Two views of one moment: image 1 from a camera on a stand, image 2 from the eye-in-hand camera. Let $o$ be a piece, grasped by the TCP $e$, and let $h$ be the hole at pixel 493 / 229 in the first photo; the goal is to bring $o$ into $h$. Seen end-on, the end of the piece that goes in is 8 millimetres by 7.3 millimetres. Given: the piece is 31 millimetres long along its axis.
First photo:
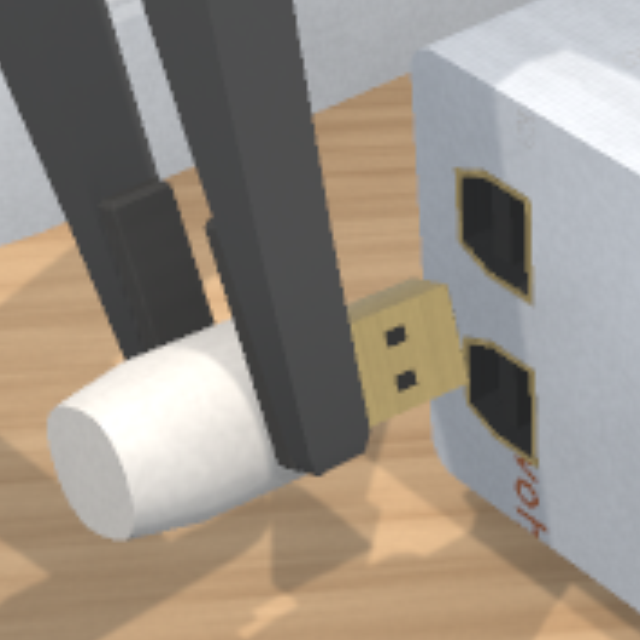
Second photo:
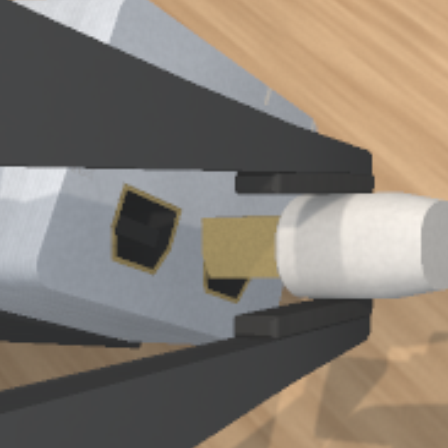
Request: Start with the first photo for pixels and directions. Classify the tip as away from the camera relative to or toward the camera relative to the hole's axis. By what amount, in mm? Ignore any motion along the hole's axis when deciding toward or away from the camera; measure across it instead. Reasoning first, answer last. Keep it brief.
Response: The first photo: tip at (431, 327), hole at (493, 229)
The second photo: tip at (224, 245), hole at (144, 231)
Let g be the gap along the axis, d the offset away from the first photo's camera, and s the offset downward in the first photo
s ≈ 4.7 mm
In the first photo it looks 7.6 mm out along the axis: 0.85 g + 0.52 d - 0.01 s = 7.6
In the second photo it looks 1.6 mm across the axis (down is positive): 0.91 d - 0.41 s = 1.6
Solving: g = 6.6 mm, d = 3.9 mm
So: away, 3.9 mm
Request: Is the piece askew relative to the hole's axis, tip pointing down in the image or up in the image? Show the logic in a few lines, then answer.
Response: Tip at (431, 327)
30 mm back along its center line: (96, 470)
If it were straight, that would be at (97, 490)
The difference has a component of 18.5 px up in the image
At about 14.34 px/mm, that's 18.5 / 14.34 = 1.3 mm
Its tail end leans asin(1.3 / 30) = 2° that way, so its tip points down in the image
So: down
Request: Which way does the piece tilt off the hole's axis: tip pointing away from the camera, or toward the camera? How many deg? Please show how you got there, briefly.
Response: If it were straight, the piece would be seen about 61° from end-on
It's seen about 58° from end-on
Its tail end leans 61 - 58 = 3° toward the camera, so its tip points away from the camera
So: away, 3 degrees
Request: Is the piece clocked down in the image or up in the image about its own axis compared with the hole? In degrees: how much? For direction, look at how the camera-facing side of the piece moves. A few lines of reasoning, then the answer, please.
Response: Across its tip, its midline runs from (420, 277) to (442, 375)
Matched to the hole, that would run from (431, 282) to (431, 370)
So it's rolled about 20° up in the image
So: up, 20 degrees
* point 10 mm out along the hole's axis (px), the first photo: (390, 277)
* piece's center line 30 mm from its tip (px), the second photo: (439, 245)
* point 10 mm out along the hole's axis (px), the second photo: (216, 233)
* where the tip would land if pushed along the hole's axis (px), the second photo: (179, 244)
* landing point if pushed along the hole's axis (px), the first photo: (497, 294)
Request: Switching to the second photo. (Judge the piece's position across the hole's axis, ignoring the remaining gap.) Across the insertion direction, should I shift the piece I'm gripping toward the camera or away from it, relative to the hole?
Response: I should shift it toward the camera.
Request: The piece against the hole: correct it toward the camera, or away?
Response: toward the camera
